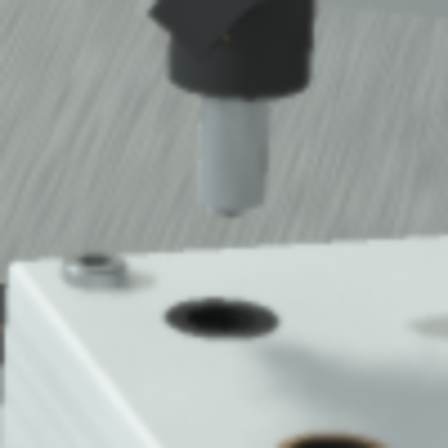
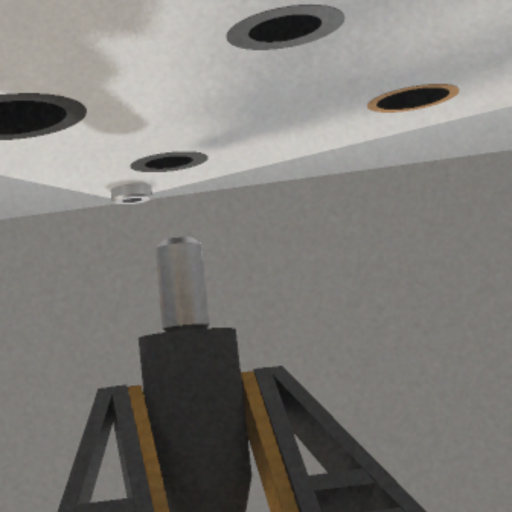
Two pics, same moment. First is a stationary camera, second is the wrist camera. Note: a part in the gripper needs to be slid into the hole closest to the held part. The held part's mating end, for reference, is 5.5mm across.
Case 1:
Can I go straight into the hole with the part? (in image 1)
Yes. It's lined up and straight, so slide it straight in.
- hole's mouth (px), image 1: (221, 319)
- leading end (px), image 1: (230, 208)
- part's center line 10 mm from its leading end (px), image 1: (238, 89)
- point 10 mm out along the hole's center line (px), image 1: (229, 201)
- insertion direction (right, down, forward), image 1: [-0.09, 0.96, 0.25]
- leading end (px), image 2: (177, 240)
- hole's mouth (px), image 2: (168, 162)
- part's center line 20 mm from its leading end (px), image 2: (194, 412)
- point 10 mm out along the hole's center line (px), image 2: (177, 245)
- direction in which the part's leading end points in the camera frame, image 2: [-0.08, -0.99, 0.15]
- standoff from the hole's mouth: 9 mm
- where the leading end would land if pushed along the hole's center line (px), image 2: (169, 161)
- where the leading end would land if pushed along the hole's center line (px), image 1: (222, 319)
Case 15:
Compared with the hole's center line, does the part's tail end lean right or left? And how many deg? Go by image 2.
0 degrees
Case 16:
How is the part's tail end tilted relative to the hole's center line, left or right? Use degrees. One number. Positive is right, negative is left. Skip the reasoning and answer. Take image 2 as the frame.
0
